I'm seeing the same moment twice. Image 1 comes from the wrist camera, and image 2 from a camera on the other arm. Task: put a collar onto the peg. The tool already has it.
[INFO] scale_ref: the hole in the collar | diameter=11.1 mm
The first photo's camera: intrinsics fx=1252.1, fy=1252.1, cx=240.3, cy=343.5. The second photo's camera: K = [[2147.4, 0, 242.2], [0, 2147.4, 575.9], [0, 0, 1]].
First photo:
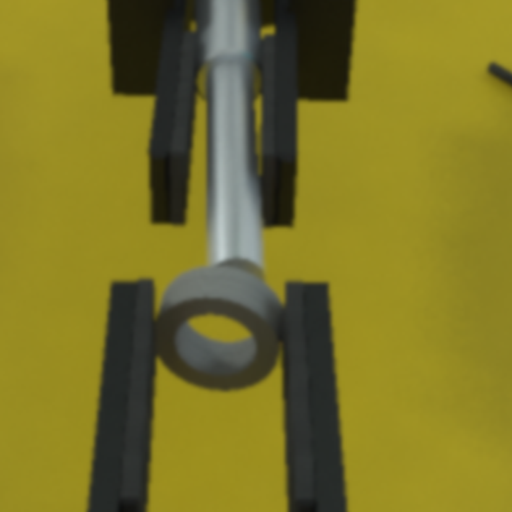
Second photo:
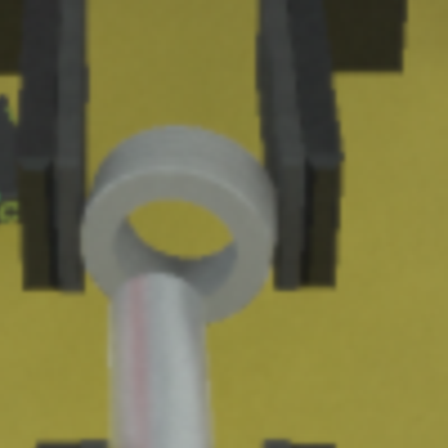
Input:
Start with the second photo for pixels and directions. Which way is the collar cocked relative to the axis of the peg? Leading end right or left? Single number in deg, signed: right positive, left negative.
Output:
-9
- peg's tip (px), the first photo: (236, 280)
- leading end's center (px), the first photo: (223, 312)
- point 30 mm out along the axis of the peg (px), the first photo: (241, 433)
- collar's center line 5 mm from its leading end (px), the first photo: (217, 337)
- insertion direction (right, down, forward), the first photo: [-0.02, -0.68, 0.73]
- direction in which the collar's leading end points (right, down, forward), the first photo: [0.14, -0.68, 0.72]
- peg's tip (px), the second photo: (155, 312)
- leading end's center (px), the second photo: (175, 250)
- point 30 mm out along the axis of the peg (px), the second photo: (145, 123)
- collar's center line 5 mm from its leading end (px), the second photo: (182, 218)
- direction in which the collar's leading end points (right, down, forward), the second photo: [-0.10, 0.69, -0.71]
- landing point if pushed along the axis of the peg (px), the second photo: (178, 305)
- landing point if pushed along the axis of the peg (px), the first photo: (222, 276)
